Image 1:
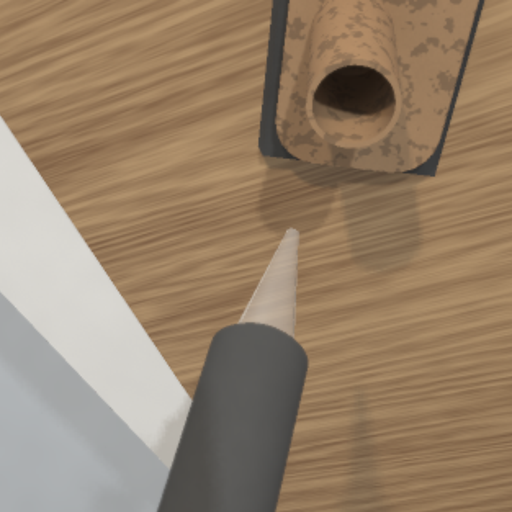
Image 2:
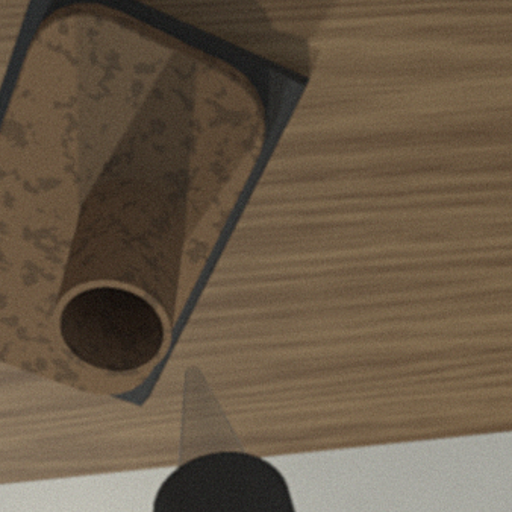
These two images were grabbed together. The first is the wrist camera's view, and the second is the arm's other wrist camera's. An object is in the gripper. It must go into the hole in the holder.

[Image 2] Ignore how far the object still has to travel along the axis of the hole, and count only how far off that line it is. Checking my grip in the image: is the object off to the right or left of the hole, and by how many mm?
Right, 13.1 mm
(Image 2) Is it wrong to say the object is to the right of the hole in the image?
No
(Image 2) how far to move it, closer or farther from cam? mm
farther, 12.5 mm
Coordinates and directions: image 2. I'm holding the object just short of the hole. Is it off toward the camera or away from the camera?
It's off toward the camera.
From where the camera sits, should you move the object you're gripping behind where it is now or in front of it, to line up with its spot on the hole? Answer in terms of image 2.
Behind
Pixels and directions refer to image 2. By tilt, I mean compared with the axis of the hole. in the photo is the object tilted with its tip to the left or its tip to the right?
left
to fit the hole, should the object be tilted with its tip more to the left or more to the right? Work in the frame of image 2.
right
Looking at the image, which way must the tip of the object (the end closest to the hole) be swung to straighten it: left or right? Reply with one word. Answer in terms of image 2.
right
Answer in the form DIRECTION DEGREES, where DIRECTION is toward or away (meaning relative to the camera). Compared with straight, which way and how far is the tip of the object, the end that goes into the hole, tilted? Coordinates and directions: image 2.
away 6.1
